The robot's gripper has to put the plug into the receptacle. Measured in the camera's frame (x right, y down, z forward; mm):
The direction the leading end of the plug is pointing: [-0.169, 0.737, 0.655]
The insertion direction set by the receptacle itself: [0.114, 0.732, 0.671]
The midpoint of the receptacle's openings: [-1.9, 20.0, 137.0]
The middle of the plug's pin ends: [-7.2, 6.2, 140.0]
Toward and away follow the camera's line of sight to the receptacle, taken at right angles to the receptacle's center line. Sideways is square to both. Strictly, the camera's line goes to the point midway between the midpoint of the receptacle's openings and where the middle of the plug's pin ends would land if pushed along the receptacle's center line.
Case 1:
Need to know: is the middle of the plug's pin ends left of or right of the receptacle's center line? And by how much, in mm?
left, 2.3 mm
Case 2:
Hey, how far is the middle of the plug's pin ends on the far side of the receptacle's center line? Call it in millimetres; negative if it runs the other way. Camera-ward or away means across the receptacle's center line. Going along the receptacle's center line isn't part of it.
12.1
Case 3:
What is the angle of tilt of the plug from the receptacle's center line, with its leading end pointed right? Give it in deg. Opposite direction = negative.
-16
